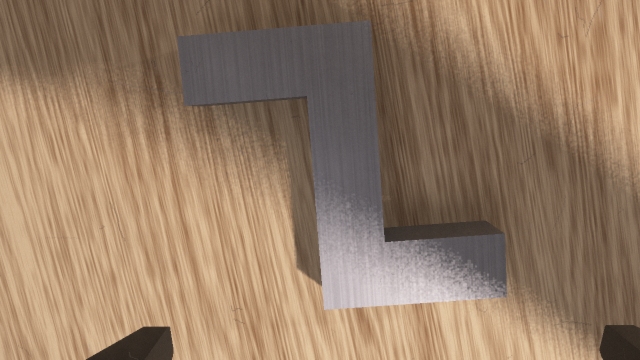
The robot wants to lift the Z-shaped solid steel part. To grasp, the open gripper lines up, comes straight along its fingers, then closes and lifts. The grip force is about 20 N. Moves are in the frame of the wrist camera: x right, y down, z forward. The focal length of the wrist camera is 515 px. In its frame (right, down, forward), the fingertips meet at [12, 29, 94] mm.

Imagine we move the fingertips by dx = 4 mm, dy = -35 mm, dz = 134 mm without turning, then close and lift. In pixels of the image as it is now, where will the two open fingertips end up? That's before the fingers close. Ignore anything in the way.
[268, 167] and [444, 165]

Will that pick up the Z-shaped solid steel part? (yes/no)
yes

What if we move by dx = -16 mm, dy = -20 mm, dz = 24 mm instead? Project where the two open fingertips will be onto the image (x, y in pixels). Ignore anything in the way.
[133, 219] and [476, 217]
